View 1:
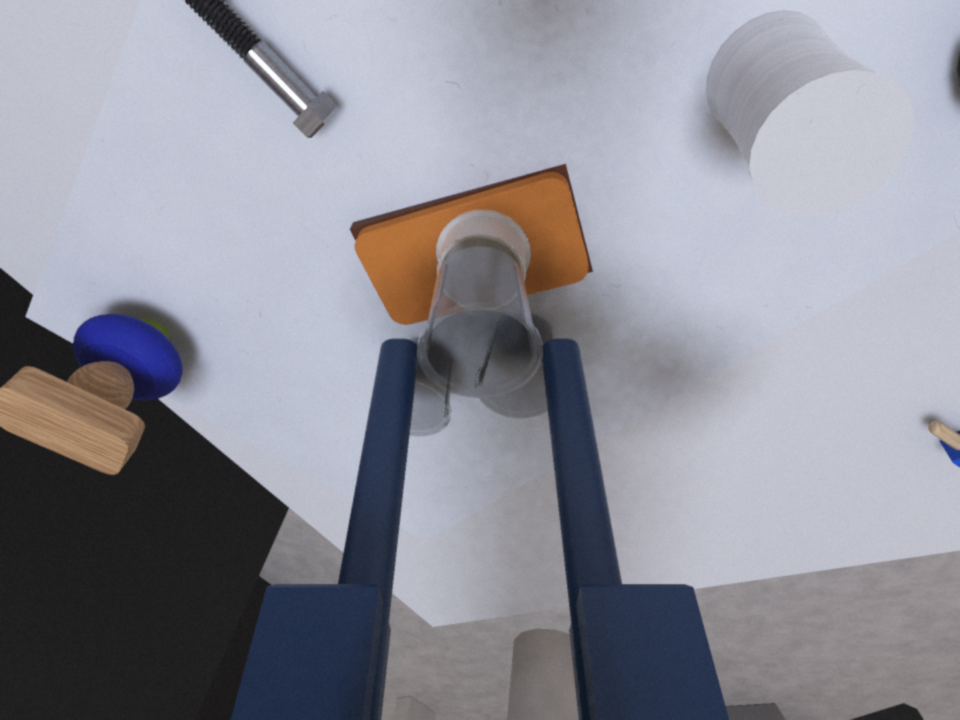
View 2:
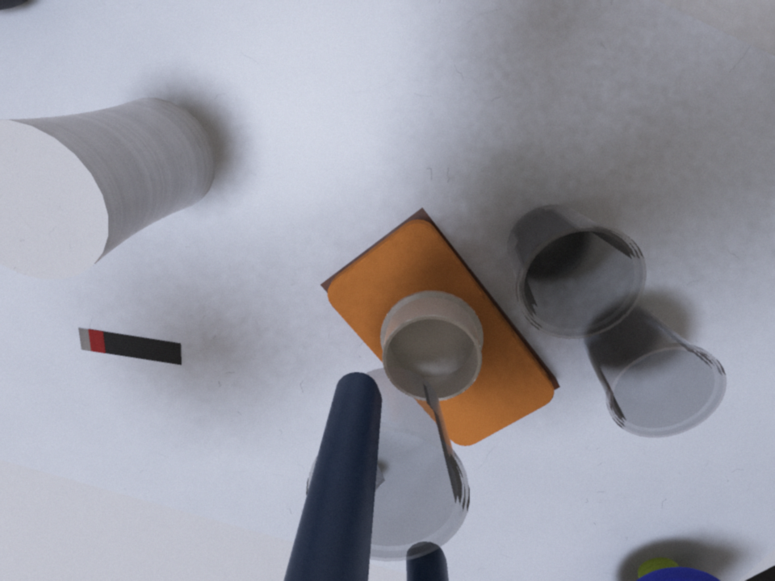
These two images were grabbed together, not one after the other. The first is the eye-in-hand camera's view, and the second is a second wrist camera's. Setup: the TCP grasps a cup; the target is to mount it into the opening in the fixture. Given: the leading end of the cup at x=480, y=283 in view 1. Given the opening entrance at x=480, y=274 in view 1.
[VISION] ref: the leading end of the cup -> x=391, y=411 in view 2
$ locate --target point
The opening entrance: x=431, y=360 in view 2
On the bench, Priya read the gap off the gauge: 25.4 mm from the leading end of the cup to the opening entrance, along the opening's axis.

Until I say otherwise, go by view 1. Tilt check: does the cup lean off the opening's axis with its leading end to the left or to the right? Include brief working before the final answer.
Leading end at x=480, y=283
30 mm back along its center line: x=480, y=343
If it were straight, that would be at x=473, y=337
The difference has a component of 6.9 px to the right
At about 3.37 px/mm, that's 6.9 / 3.37 = 2.0 mm
Its back end leans asin(2.0 / 30) = 4° that way, so its leading end points to the left
Final answer: left

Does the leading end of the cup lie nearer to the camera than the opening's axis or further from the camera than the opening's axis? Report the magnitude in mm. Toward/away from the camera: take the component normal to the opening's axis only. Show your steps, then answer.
View 1: leading end at x=480, y=283, opening at x=480, y=274
View 2: leading end at x=391, y=411, opening at x=431, y=360
Let g be the gap along the axis, d the offset away from view 1's camera, and s the offset to the right in view 1
s ≈ 0.0 mm
In view 1 it looks 2.8 mm out along the axis: 0.52 g + 0.85 d = 2.8
In view 2 it looks 15.0 mm out along the axis: 0.51 g - 0.17 d - 0.84 s = 15.0
Solving: g = 25.3 mm, d = -12.2 mm
Final answer: nearer, 12.2 mm

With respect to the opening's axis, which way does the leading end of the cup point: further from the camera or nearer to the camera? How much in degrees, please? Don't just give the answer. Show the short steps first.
Leading end at x=480, y=283
30 mm back along its center line: x=480, y=343
If it were straight, that would be at x=473, y=337
The difference has a component of 5.6 px further from the camera
At about 2.65 px/mm, that's 5.6 / 2.65 = 2.1 mm
Its back end leans asin(2.1 / 30) = 4° that way, so its leading end points nearer to the camera
Final answer: nearer, 4°
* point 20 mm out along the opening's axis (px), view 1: x=477, y=304
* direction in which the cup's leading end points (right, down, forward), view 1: [0.00, -0.70, 0.72]
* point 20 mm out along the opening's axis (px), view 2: x=431, y=394
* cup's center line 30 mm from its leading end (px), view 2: x=388, y=481
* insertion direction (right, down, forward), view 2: [0.08, -0.38, 0.92]
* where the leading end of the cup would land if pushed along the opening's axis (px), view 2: x=396, y=366
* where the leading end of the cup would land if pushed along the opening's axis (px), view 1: x=484, y=246

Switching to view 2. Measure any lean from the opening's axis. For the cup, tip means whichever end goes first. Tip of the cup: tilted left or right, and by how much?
Left by 3°

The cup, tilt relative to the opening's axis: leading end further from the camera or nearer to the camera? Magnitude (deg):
further, 5°

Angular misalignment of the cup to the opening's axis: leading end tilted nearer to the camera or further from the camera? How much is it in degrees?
further, 5°
